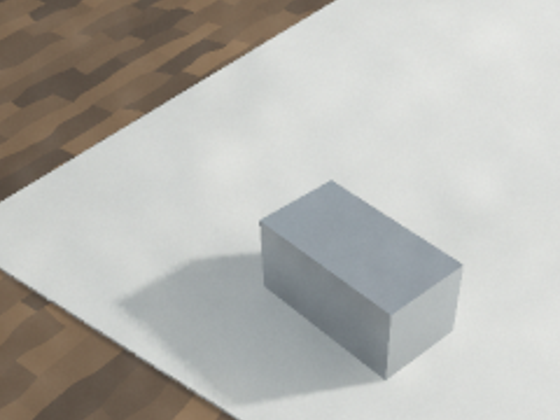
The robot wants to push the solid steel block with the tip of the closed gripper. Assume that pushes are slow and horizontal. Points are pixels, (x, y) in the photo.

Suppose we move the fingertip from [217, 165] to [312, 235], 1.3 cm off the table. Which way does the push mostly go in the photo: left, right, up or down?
right

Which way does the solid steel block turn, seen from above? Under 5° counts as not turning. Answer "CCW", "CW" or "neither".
neither
